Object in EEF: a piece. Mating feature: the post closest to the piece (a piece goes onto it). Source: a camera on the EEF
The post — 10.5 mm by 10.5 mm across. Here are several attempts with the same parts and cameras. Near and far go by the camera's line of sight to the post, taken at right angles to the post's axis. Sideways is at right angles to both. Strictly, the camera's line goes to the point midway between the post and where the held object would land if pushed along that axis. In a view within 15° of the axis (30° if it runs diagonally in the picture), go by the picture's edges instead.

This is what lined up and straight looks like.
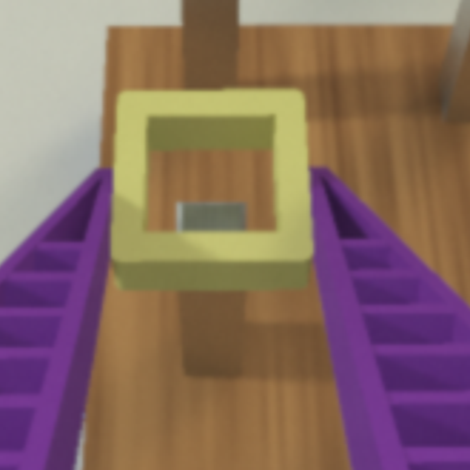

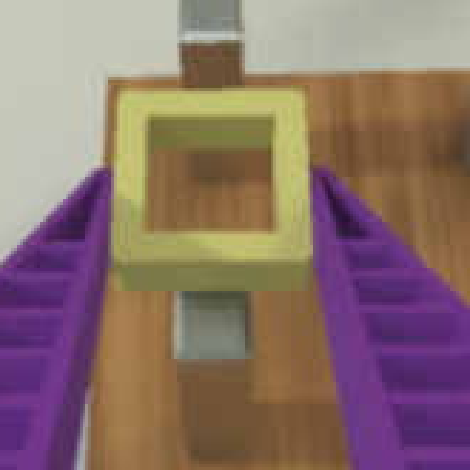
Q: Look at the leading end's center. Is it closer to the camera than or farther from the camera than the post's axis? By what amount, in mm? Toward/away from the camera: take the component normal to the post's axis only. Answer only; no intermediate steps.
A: 16.7 mm farther
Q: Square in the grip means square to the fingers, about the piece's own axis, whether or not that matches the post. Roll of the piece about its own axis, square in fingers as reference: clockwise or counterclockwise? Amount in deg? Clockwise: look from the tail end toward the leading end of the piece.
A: 0°
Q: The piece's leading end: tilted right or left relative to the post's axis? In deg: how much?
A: 1° left
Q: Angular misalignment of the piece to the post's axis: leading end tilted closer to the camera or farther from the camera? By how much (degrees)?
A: 1° farther
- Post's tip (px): (212, 320)

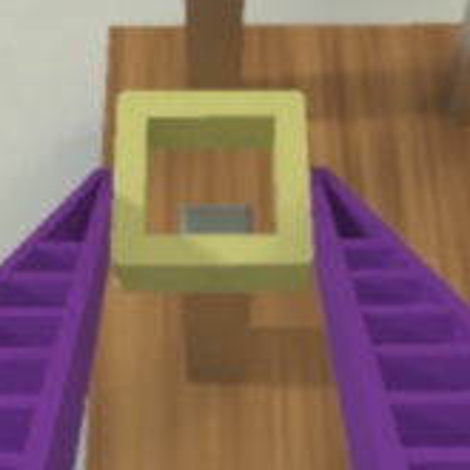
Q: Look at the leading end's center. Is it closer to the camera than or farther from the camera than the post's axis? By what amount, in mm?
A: 2.2 mm farther
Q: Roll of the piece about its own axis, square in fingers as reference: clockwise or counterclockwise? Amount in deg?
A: 0°
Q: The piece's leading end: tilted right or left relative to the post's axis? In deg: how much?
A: 0°
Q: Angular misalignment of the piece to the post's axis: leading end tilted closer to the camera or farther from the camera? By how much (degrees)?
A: 2° farther
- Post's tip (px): (216, 234)

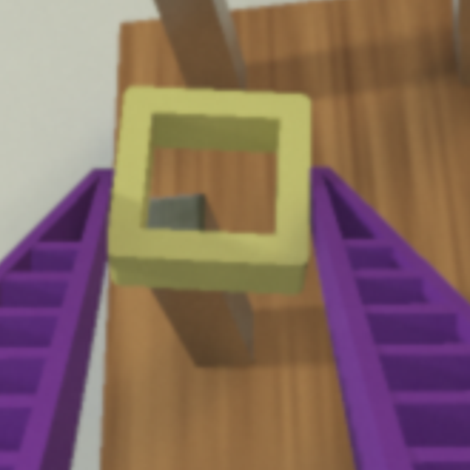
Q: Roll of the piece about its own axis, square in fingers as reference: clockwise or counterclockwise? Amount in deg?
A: 4° clockwise
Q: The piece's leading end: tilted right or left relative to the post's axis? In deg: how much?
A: 10° left
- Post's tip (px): (169, 225)

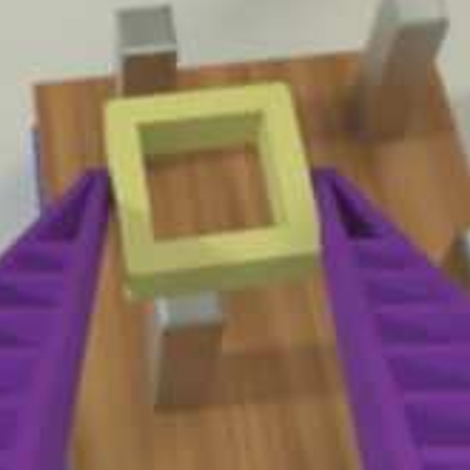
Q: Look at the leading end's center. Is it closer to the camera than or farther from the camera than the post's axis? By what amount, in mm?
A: 1.6 mm farther
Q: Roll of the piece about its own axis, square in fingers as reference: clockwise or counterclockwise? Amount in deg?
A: 9° counterclockwise
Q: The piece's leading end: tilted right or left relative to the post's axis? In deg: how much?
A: 0°
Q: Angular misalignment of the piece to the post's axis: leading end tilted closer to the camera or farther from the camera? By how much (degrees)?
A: 0°
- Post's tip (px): (189, 292)

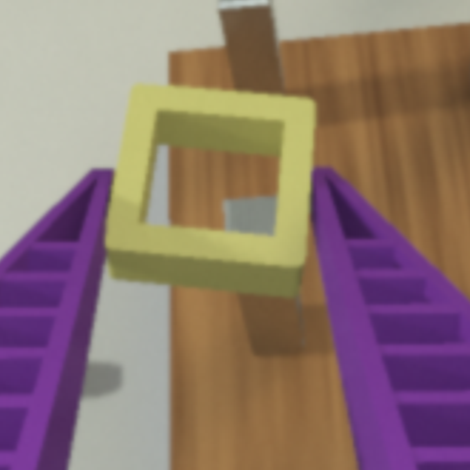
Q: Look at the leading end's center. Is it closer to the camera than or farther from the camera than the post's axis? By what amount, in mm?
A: 12.8 mm closer
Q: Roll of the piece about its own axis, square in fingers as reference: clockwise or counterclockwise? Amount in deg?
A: 6° clockwise
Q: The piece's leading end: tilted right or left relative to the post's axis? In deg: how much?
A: 8° left
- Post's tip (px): (254, 221)

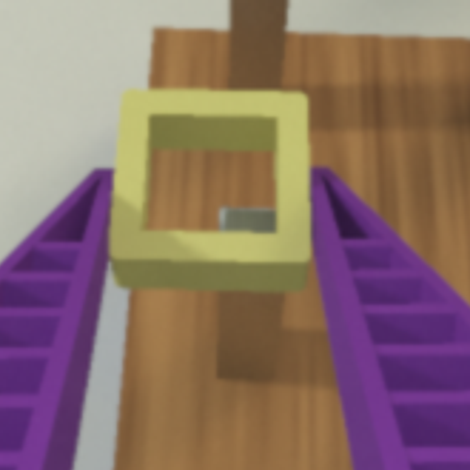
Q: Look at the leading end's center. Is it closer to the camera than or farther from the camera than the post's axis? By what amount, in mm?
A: 0.2 mm closer
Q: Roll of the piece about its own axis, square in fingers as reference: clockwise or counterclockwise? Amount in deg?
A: 2° clockwise
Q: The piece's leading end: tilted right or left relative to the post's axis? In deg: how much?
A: 0°
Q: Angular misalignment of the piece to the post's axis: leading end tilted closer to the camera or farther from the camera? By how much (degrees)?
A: 0°
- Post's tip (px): (253, 236)

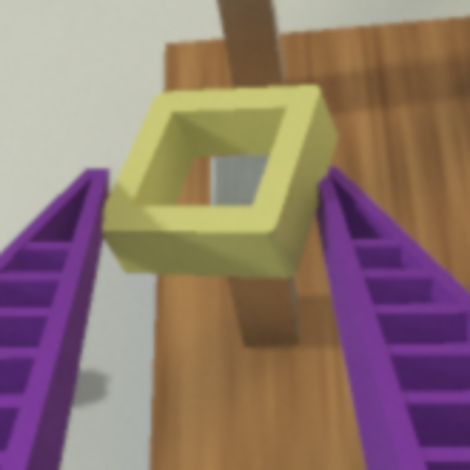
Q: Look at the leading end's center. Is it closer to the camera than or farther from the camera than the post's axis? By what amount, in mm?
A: 13.7 mm closer
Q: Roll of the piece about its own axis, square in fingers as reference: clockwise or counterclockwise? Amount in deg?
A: 18° clockwise
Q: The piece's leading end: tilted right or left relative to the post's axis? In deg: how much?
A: 10° right
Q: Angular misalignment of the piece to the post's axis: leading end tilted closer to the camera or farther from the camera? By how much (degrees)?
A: 11° closer
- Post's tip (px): (242, 177)
